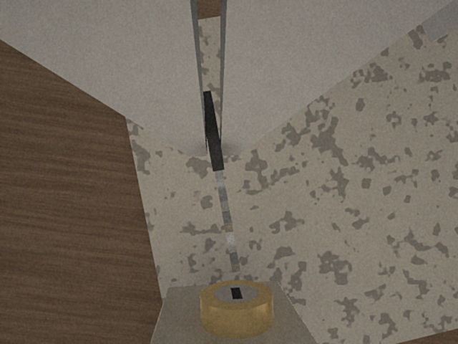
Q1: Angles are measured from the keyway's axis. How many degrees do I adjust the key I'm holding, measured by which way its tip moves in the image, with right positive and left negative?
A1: -8°

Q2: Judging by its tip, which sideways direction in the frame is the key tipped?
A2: Right

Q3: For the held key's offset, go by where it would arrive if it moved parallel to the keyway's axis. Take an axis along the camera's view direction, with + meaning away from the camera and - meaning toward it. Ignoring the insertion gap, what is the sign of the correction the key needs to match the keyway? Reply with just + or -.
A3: +

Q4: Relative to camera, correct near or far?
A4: Far

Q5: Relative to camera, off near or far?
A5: Near
